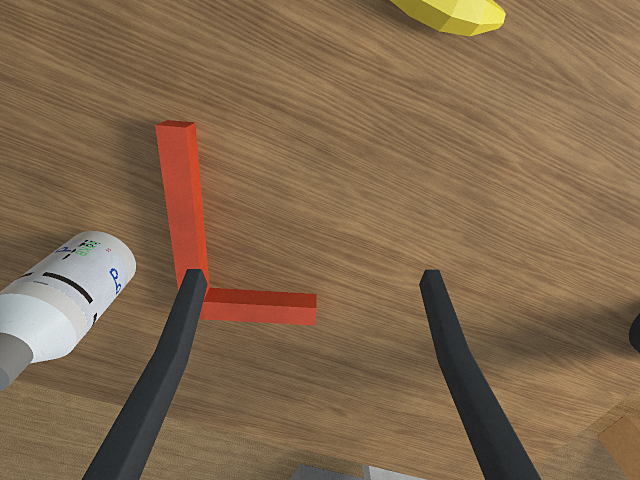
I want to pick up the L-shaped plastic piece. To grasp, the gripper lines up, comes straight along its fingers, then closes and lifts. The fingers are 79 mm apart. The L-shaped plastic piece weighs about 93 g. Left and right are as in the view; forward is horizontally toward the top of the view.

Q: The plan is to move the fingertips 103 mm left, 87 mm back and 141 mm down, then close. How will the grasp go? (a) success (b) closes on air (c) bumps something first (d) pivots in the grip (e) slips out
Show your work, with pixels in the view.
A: Open fingertips: (146, 268) and (240, 268)
Their height above the table: 8 mm
Way in: clear.
The fingers overlap it by 15 mm from their tips.
Width at the pads: 19 mm
Once gripped, the pads press on it head-on.
Weight: about 93 g
Center of mass: (217, 261)
The pads can hold that.
Answer: a

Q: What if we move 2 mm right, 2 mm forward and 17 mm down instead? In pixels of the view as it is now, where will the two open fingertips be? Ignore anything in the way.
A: (221, 248) and (416, 249)

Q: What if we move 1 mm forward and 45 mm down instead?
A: (231, 221) and (396, 222)
